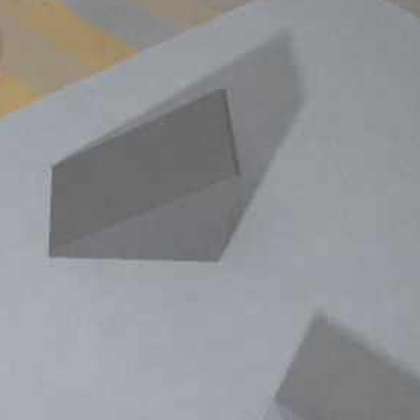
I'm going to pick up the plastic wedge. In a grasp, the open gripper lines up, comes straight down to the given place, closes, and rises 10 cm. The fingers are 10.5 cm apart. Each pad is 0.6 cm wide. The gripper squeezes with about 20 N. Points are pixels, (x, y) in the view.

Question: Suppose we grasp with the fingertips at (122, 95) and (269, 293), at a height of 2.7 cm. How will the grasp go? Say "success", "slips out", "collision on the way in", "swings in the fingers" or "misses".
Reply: slips out
